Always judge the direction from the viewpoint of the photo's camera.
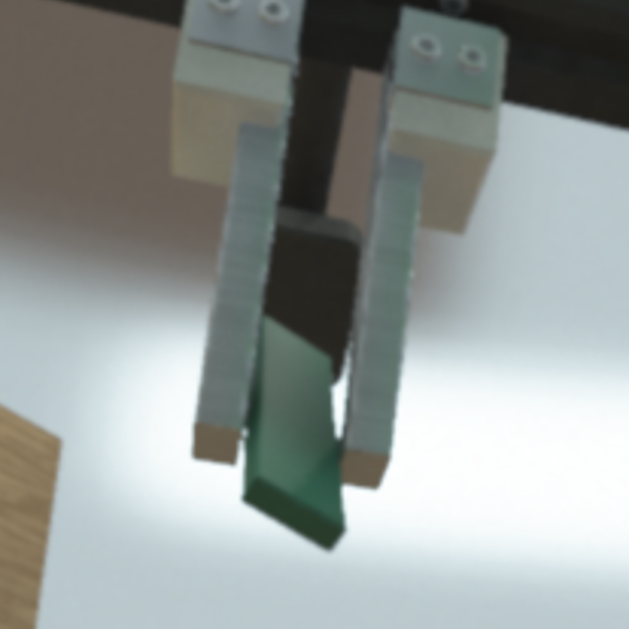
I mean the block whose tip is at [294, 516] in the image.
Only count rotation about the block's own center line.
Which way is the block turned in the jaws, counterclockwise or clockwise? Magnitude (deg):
Clockwise, 24°
